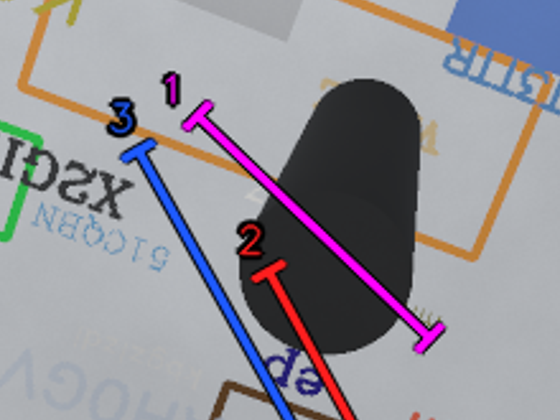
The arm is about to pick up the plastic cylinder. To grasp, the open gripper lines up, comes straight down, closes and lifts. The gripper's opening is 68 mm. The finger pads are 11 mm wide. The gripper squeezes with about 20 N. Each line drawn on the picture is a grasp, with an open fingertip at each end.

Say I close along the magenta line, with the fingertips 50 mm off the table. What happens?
It's held firmly, and lifts cleanly.
